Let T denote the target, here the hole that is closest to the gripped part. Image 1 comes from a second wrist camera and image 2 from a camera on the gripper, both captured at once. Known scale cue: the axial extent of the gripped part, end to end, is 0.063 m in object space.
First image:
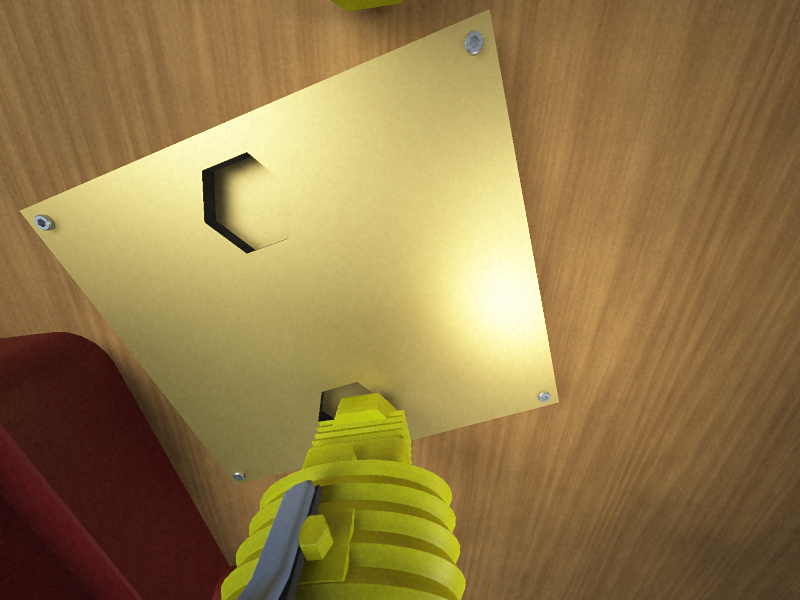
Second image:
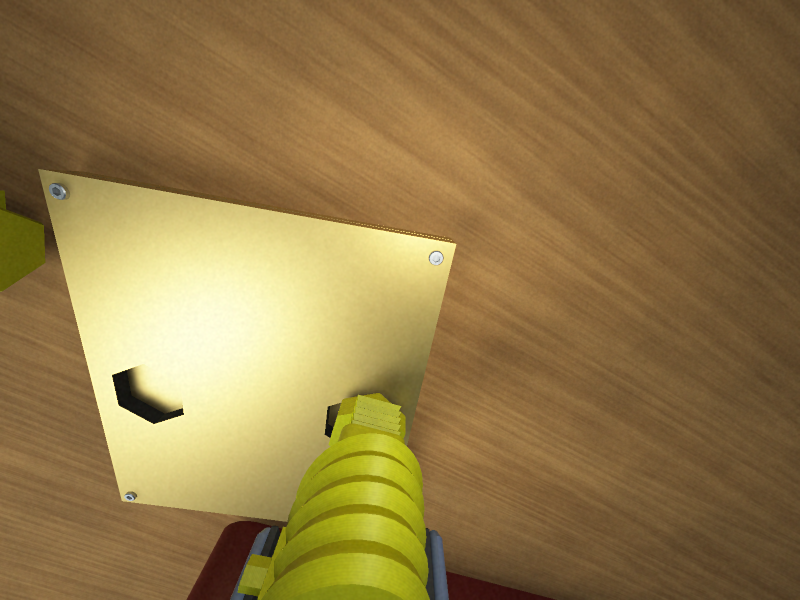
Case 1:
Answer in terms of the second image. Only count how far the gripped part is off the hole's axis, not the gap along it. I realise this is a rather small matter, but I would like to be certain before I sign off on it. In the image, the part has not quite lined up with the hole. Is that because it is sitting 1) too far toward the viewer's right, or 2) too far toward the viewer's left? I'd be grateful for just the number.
1
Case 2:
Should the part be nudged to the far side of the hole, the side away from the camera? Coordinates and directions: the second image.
Yes
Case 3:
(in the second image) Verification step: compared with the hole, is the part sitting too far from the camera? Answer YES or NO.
NO
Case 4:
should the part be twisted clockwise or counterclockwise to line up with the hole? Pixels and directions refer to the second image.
counterclockwise
